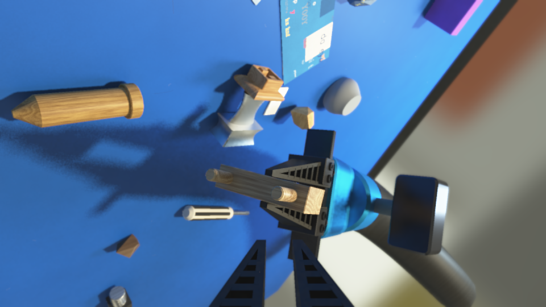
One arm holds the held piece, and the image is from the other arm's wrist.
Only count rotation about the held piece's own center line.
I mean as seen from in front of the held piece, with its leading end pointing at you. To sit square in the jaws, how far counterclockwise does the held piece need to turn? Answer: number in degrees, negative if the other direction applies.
5
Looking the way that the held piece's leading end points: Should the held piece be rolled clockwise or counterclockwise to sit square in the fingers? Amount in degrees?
5° clockwise
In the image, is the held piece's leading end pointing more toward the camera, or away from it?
toward
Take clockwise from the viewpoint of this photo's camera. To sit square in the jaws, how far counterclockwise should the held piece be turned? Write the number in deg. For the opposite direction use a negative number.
5
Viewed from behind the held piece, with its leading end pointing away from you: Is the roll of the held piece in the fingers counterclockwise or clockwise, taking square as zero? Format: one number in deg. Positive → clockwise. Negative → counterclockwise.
-5
